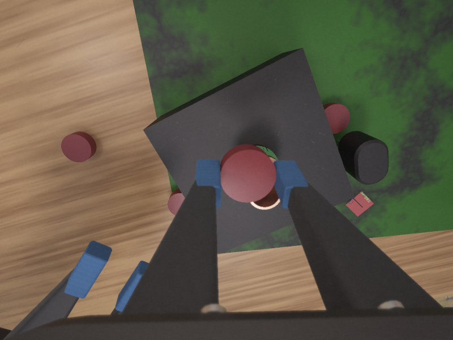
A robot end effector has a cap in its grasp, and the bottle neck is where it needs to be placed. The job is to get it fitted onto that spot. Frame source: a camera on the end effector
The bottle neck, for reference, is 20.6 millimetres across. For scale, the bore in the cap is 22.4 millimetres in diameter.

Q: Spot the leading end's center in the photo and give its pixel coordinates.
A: (245, 169)
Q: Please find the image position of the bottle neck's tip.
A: (265, 194)
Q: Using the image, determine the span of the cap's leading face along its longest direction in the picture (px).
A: 52
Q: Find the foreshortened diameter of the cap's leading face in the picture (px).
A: 48
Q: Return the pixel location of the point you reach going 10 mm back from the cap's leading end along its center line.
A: (248, 176)
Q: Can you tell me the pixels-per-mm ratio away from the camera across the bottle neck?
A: 1.5
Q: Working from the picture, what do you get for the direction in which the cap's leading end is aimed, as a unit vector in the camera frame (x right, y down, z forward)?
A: [-0.06, -0.33, 0.94]
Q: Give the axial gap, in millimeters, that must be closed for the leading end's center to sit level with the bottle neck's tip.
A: 11 mm
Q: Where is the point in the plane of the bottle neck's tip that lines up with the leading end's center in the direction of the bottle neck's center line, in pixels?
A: (243, 162)
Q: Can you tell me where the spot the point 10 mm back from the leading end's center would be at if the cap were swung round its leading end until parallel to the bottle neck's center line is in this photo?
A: (247, 176)
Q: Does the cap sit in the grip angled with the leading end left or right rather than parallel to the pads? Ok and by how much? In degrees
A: 0 degrees
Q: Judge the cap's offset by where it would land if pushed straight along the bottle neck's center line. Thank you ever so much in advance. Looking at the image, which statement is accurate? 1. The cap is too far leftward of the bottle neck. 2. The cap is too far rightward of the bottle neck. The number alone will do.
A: 1
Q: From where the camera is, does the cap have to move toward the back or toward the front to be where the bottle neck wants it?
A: back
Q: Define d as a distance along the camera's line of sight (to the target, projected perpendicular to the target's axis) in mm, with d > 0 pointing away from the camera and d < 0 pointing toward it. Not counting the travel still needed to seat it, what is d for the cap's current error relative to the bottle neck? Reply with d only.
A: -23
